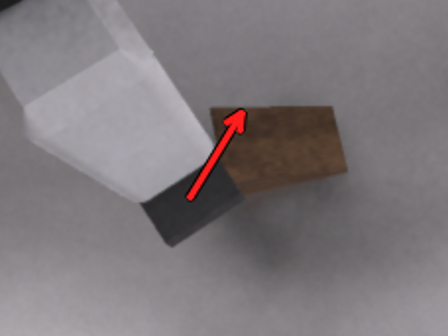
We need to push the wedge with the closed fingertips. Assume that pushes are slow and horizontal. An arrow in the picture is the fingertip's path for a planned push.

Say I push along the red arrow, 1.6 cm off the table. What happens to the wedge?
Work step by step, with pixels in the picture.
The push goes from (190, 197) to (241, 113).
In the picture, it goes mostly up.
The center of mass is at (267, 148). Projected to the push's height, it's at (265, 142).
The push's line passes left of the center of mass.
Pushing up, left of the center of mass, turns it clockwise.
Answer: It slides, and turns clockwise by about 20° (seen from above).
